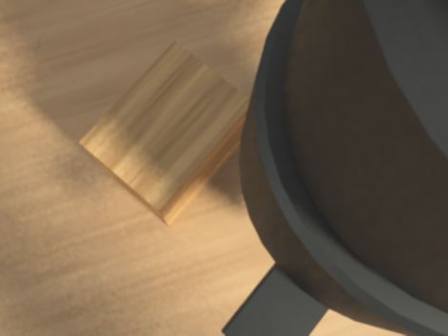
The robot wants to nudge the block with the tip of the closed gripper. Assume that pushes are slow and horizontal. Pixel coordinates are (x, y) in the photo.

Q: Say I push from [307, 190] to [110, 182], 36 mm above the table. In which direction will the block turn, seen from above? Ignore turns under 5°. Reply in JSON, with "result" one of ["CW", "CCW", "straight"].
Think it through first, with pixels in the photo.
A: In the photo, it goes mostly left.
The center of mass is at [171, 142]. Projected to the push's height, it's at [169, 133].
The push's line passes below the center of mass.
Pushing left, below the center of mass, turns it clockwise.
Answer: {"result": "CW"}
